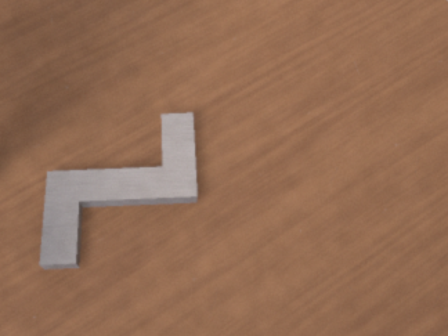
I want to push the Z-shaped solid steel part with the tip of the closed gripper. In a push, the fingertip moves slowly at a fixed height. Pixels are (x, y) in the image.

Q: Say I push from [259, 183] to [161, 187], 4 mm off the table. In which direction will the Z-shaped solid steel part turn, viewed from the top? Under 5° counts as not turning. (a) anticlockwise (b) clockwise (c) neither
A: c
